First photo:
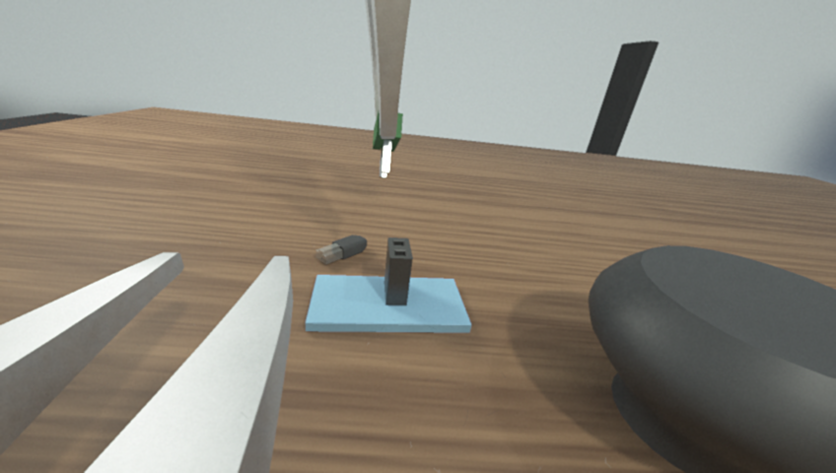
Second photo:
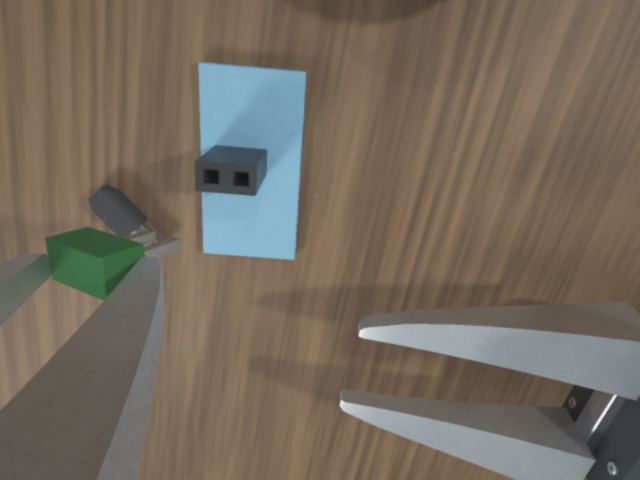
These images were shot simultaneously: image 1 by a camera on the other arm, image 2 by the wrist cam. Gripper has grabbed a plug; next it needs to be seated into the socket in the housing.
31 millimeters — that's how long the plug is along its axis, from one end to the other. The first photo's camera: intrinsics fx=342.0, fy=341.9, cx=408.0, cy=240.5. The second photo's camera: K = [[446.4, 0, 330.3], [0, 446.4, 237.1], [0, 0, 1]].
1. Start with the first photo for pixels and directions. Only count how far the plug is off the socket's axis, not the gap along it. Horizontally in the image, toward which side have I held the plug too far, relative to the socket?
The left.
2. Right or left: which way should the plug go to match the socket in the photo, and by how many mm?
Right, 12.4 mm
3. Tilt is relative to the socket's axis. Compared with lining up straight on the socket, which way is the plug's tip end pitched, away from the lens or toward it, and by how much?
Toward the lens, 30°
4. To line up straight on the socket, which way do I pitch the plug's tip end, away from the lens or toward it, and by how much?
Away from the lens, 30°
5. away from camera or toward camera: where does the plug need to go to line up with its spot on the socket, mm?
toward camera, 11.0 mm
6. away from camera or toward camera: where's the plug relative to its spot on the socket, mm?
away from camera, 11.0 mm
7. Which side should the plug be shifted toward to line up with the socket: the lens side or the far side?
the lens side
